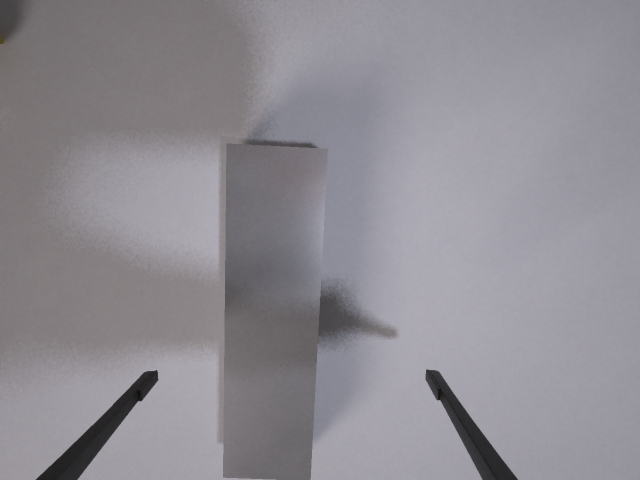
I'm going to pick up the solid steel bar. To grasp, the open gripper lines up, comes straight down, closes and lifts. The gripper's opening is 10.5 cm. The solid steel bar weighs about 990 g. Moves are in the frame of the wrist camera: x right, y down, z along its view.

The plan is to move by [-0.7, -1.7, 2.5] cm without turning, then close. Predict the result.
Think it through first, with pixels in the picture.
Open fingertips: [165, 318] and [394, 318]
Their height above the table: 0.7 cm
Way in: clear.
The fingers overlap it by 1.6 cm from their tips.
Width at the pads: 3.9 cm
Once gripped, the pads press on it head-on.
Weight: about 990 g
Center of mass: [274, 315], 0.4 cm horizontally from the middle of where it's gripped
The pads can hold that.
Answer: It's held firmly, and lifts cleanly.

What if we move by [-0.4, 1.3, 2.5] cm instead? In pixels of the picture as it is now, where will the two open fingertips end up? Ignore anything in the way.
[173, 382] and [402, 382]

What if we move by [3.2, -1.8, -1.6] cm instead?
[230, 341] and [529, 340]

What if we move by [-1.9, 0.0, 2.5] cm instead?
[140, 355] and [369, 354]
